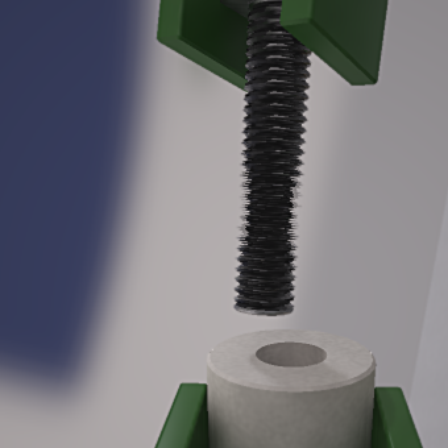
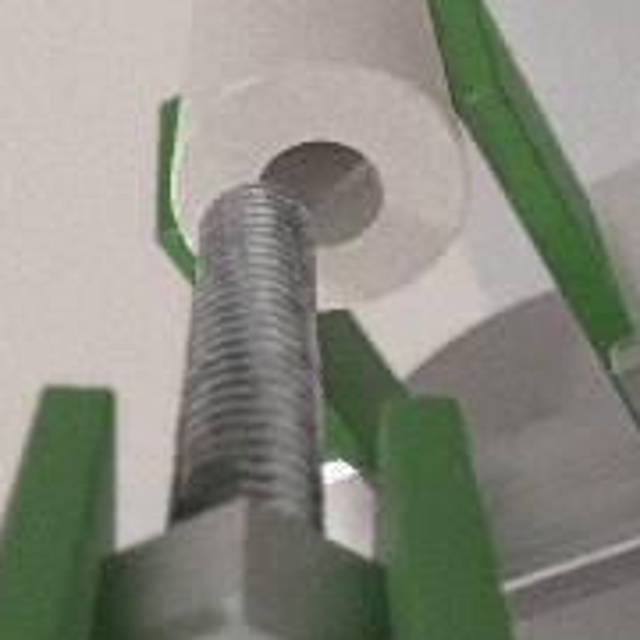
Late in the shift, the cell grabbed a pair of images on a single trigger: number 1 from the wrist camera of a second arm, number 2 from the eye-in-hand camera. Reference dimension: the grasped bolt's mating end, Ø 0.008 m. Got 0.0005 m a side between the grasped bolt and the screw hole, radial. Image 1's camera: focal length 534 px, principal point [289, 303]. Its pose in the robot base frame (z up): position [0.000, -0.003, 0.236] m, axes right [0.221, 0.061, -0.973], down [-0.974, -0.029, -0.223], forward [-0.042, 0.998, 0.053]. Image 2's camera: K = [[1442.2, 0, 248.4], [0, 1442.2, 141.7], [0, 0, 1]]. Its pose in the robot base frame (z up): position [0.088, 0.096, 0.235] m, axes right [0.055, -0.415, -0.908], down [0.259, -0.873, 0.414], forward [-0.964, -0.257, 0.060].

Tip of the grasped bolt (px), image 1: [263, 310]
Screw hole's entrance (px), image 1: [291, 353]
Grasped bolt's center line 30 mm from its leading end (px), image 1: [278, 62]
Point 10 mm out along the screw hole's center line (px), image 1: [292, 276]
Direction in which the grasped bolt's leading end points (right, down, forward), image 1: [-0.07, 0.98, 0.17]
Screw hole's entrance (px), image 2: [320, 195]
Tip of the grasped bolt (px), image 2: [256, 231]
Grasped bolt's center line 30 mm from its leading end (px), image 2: [245, 532]
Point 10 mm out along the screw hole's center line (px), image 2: [323, 281]
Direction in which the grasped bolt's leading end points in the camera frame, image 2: [0.02, -0.43, 0.90]
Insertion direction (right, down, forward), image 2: [0.02, -0.52, 0.85]
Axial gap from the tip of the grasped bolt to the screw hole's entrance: 5 mm
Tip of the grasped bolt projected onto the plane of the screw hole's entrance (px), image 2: [258, 190]
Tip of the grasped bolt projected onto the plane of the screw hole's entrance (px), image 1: [263, 346]
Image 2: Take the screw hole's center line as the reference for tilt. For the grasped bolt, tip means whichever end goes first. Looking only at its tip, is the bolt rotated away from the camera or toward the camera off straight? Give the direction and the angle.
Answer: Away from the camera, 6°
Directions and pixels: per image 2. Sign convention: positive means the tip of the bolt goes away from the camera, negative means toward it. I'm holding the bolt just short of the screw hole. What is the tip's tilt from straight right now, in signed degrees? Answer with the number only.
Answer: 6
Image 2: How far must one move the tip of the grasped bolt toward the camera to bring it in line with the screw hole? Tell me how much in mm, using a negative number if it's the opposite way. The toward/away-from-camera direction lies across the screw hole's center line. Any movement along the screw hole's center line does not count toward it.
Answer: 0
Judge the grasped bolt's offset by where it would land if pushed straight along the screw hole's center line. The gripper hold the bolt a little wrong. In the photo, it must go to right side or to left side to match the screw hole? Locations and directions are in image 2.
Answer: Right side
